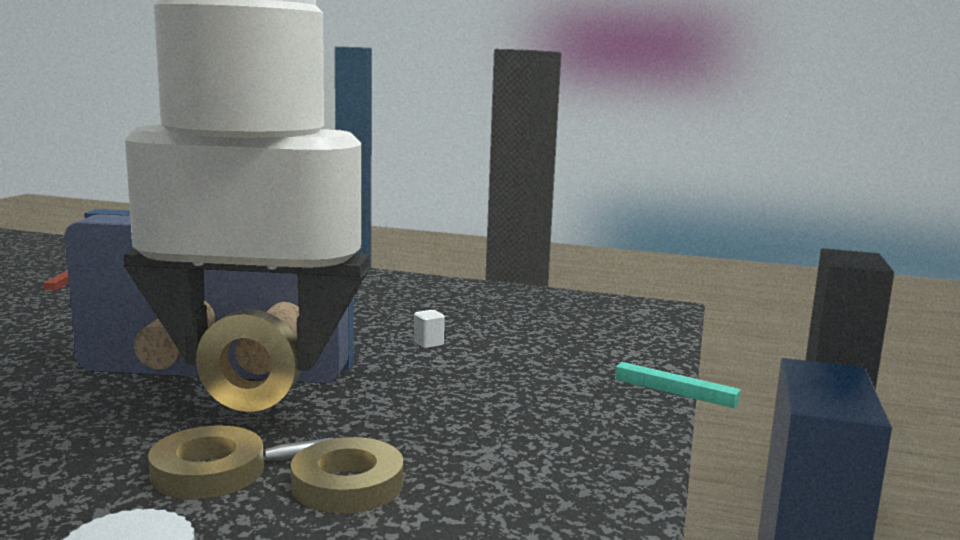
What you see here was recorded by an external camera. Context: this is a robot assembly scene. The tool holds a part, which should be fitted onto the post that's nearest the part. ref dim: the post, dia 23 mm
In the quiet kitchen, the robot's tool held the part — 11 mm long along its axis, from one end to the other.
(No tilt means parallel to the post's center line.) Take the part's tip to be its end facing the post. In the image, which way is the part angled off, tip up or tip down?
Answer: Tip down
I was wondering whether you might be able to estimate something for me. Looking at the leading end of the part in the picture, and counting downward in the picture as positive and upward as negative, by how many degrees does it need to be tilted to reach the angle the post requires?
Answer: -3°
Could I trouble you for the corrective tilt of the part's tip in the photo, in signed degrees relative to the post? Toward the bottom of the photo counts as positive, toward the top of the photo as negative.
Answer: -3°
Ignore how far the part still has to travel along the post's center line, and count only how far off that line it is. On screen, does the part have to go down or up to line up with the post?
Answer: Down
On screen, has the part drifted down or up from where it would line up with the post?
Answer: Up
